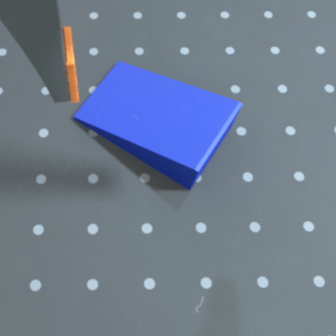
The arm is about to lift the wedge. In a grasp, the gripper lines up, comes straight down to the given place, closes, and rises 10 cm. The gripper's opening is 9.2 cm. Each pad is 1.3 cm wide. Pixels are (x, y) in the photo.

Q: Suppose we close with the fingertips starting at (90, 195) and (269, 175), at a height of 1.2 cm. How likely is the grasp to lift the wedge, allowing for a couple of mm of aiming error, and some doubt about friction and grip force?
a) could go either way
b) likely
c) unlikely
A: c
